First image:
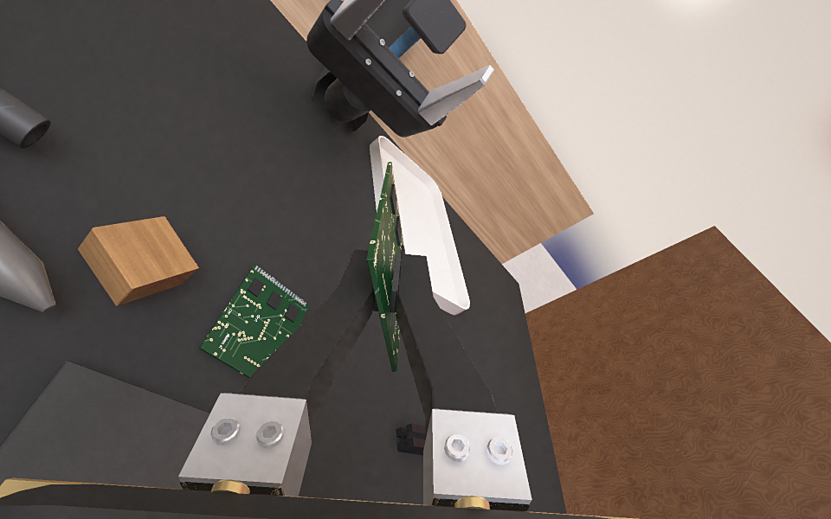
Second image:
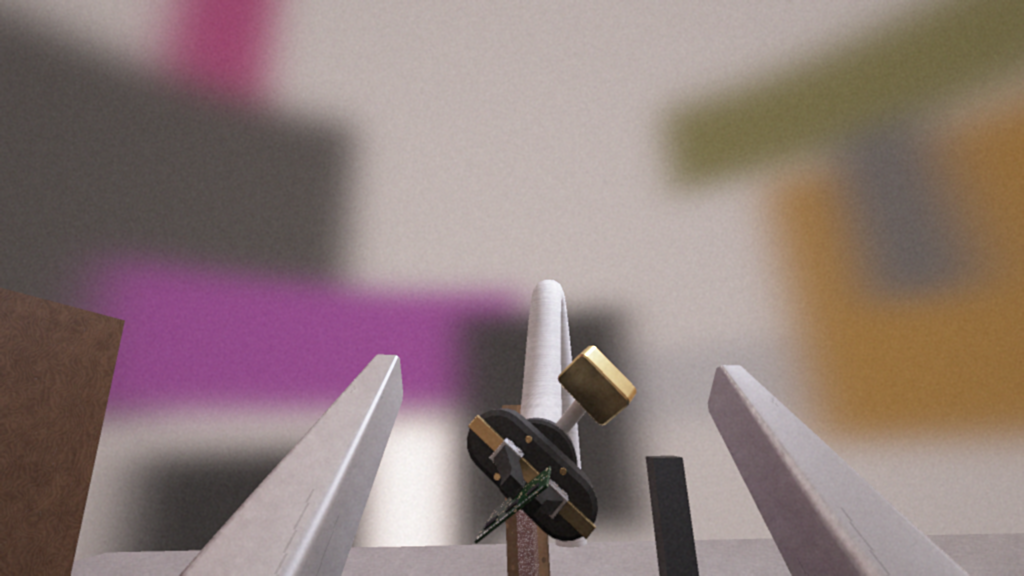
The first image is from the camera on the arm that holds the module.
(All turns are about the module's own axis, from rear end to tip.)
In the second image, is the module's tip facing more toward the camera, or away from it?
toward
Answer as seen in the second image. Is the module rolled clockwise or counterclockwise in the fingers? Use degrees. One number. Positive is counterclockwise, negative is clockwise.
-12
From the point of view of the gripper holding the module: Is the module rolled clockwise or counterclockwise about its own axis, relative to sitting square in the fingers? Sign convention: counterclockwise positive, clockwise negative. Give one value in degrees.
+12
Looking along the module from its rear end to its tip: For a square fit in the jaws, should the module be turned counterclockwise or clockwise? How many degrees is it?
12 degrees clockwise
